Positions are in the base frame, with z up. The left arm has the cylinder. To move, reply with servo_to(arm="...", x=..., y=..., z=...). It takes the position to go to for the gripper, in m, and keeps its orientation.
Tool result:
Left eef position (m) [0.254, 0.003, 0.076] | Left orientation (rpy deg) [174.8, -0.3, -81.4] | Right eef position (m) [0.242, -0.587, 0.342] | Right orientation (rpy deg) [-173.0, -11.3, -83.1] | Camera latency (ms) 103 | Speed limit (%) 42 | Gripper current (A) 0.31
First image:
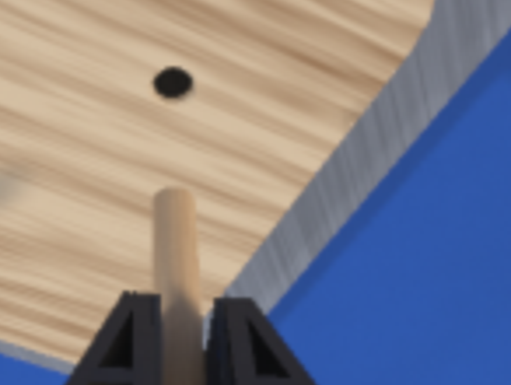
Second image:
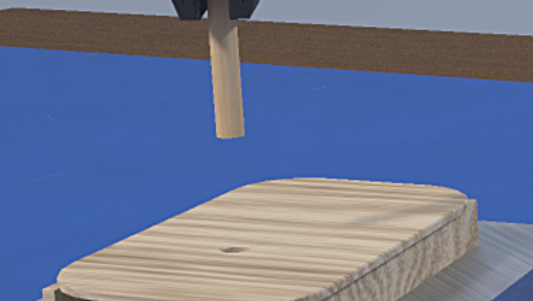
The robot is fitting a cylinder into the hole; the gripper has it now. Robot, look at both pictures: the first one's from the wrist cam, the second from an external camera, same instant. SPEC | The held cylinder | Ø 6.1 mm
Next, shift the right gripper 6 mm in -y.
servo_to(arm="right", x=0.242, y=-0.593, z=0.342)
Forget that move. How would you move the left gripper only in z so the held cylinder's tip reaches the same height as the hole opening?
servo_to(arm="left", x=0.254, y=0.003, z=0.051)
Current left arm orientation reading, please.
[174.8, -0.3, -81.4]
